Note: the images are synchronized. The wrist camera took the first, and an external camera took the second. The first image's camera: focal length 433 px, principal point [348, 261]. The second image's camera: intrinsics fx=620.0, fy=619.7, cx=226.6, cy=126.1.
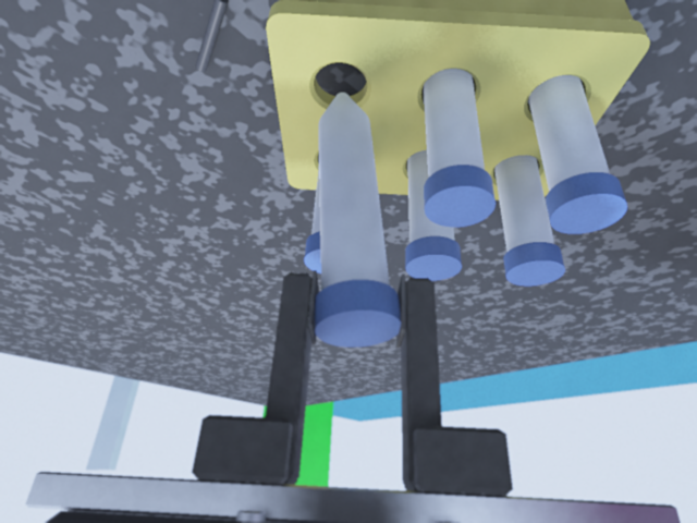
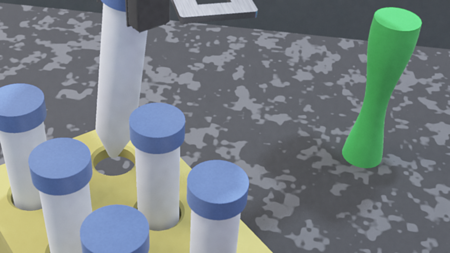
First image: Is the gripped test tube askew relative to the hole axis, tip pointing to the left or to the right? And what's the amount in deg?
5 degrees left

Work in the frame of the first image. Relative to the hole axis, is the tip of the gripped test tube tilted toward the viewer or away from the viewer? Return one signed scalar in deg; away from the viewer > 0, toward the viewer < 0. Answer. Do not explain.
5

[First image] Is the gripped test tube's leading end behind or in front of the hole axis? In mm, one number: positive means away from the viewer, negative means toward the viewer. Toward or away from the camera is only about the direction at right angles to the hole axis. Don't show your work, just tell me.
0.6

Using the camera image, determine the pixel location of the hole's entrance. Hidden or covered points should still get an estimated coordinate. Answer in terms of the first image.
[340, 88]

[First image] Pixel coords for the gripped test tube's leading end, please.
[342, 97]

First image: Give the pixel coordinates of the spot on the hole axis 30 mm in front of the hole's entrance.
[335, 152]

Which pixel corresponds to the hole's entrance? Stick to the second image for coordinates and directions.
[114, 159]

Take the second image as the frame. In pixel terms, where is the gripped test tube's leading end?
[113, 154]

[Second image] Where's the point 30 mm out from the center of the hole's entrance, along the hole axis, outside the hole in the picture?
[110, 107]

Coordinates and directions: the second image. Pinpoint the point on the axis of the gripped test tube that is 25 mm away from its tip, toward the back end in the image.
[117, 112]

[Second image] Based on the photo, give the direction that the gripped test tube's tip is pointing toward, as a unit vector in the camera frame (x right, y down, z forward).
[-0.18, 0.74, 0.64]

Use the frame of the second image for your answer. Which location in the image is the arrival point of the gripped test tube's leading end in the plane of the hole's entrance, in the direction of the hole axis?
[113, 160]

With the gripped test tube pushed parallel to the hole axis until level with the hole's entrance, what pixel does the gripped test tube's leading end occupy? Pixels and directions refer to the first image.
[342, 90]
